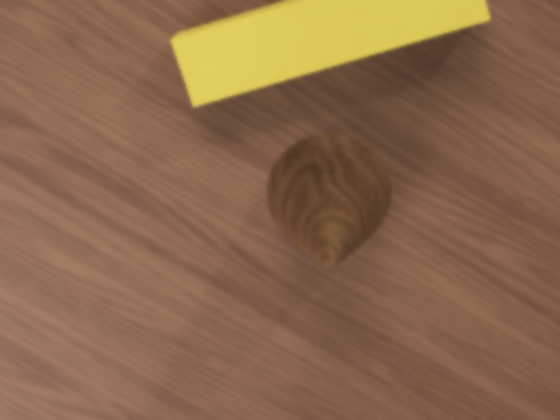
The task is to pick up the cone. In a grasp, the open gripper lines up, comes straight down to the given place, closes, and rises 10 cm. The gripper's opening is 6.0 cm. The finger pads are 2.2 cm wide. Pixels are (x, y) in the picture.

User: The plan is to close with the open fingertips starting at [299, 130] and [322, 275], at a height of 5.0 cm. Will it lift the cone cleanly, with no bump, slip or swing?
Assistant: Yes.
